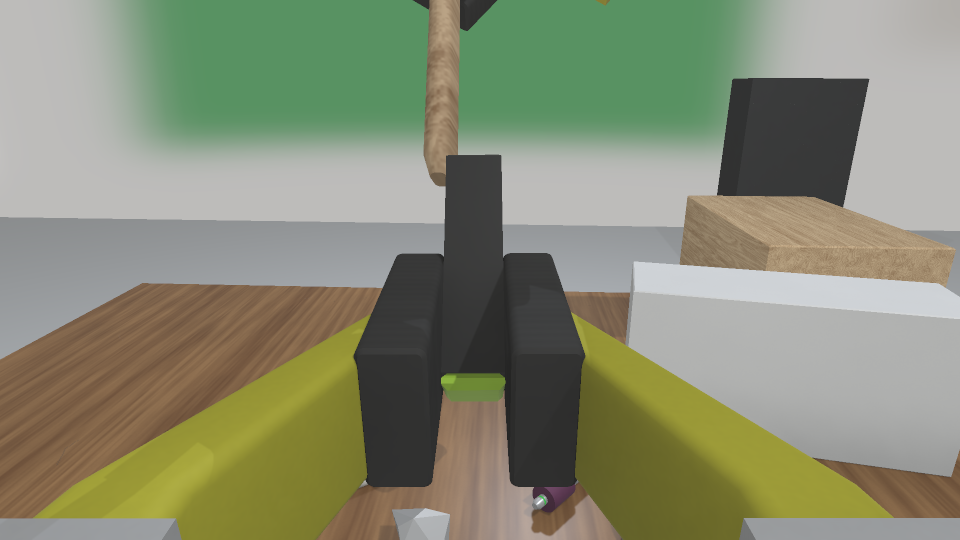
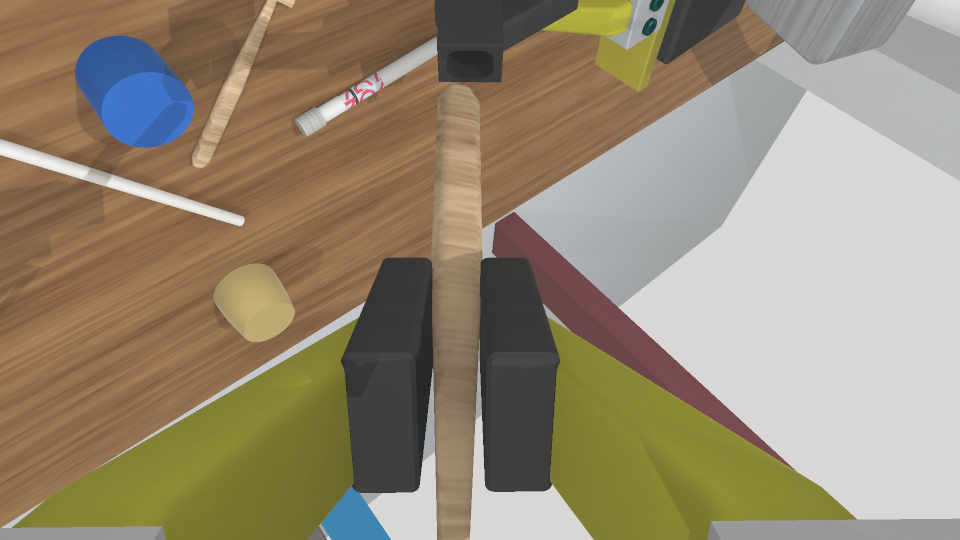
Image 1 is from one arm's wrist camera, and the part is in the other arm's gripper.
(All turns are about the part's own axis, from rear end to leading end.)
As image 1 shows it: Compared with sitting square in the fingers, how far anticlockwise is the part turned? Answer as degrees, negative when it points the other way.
16
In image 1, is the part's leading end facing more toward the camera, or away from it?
toward
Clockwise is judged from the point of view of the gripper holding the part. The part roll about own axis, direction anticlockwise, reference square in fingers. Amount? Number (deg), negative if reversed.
-16
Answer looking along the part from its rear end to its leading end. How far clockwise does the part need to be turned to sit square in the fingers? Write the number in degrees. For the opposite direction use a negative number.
-16
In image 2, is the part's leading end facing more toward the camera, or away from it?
away
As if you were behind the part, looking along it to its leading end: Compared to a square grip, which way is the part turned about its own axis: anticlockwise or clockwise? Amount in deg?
clockwise, 16 degrees
